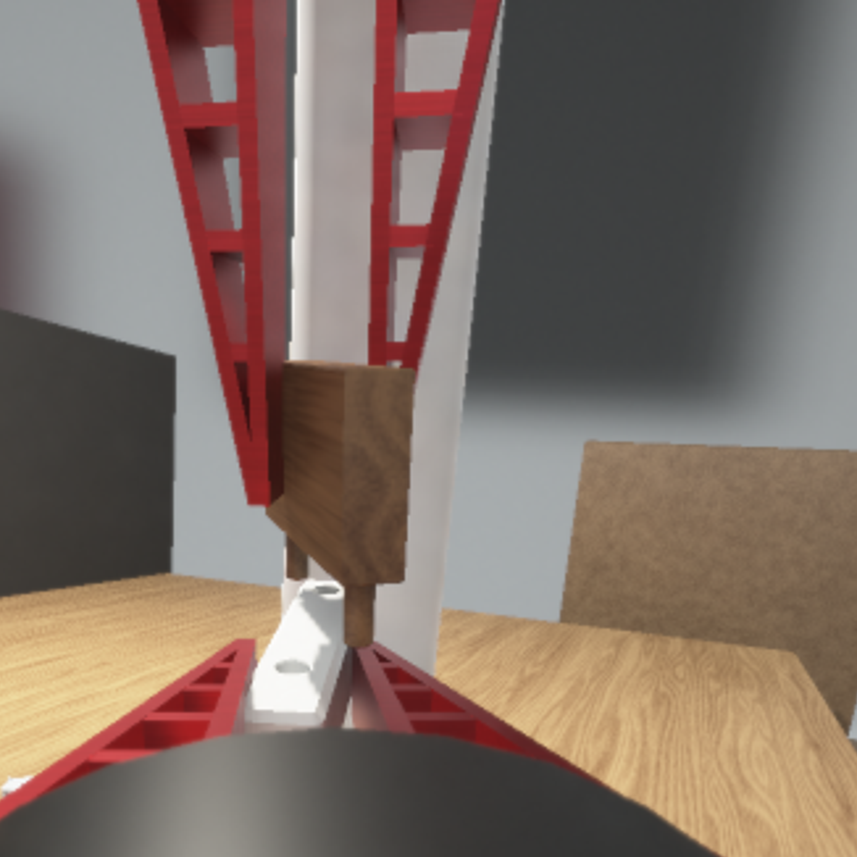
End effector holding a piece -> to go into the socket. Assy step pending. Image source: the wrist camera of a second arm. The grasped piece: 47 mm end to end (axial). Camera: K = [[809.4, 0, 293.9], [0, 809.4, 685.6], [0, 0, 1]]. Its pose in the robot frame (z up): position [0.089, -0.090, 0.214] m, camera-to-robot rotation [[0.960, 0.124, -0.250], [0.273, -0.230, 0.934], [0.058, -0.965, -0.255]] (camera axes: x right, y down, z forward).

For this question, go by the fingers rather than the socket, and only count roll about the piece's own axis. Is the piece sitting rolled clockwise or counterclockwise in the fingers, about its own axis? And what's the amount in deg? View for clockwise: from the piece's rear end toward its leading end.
24 degrees counterclockwise
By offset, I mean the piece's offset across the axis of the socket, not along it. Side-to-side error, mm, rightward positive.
2 mm
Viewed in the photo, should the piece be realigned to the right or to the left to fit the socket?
Left
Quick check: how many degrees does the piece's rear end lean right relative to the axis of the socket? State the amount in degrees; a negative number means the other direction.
1
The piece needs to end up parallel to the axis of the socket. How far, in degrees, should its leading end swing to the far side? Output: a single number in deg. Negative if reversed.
1
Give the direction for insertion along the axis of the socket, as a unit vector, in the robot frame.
[0.03, 0.18, -0.98]
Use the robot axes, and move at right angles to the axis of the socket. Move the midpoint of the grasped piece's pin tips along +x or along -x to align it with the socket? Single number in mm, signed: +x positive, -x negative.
-2
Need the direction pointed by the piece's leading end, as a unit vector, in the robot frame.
[0.02, 0.16, -0.99]
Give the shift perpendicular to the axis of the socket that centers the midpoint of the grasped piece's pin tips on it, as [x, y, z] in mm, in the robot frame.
[-1.9, -2.5, -0.5]
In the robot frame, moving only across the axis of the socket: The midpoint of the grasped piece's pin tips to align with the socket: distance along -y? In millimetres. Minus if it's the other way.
2
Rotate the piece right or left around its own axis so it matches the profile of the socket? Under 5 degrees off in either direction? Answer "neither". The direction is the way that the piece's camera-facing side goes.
left
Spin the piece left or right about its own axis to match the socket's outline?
left
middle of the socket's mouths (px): (312, 623)
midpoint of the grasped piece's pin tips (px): (323, 607)
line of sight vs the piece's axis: 72 degrees
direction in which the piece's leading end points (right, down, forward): [0.01, 0.92, 0.40]
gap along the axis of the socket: 3 mm
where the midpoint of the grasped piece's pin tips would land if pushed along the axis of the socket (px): (324, 620)
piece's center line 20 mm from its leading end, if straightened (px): (323, 511)
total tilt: 1 degree
